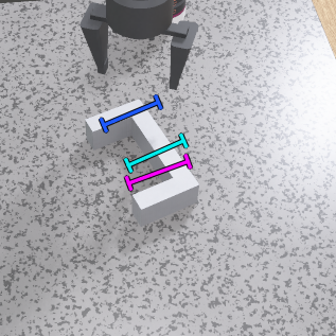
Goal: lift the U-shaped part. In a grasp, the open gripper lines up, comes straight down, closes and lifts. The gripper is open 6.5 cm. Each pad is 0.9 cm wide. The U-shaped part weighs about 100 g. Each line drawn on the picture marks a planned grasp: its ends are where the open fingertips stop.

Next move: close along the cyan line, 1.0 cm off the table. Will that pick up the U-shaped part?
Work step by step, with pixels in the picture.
Open fingertips: [128, 165] and [183, 140]
Way in: clear.
The fingers overlap it by 2.0 cm from their tips.
Width at the pads: 1.7 cm
Once gripped, the pads press on it head-on.
Weight: about 100 g
Center of mass: [147, 157], 1.3 cm horizontally from the middle of where it's gripped
The pads can hold that.
Answer: Yes
